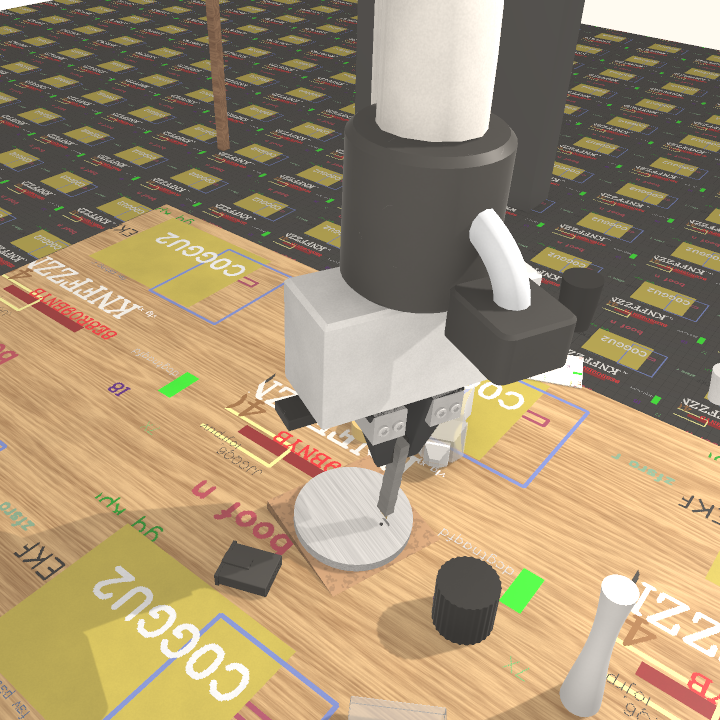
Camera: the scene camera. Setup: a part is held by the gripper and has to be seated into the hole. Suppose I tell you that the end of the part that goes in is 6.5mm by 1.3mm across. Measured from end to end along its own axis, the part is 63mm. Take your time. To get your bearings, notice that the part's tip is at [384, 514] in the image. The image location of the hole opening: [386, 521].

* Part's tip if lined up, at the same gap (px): [387, 516]

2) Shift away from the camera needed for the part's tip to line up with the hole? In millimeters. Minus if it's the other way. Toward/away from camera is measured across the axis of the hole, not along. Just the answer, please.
-0.6

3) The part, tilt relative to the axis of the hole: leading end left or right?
Left
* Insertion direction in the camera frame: [-0.08, 0.74, 0.67]
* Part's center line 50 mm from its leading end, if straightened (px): [394, 455]
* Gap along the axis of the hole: 5.1 mm
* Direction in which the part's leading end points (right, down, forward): [-0.11, 0.71, 0.69]
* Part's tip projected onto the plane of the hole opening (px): [383, 520]
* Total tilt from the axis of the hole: 2°
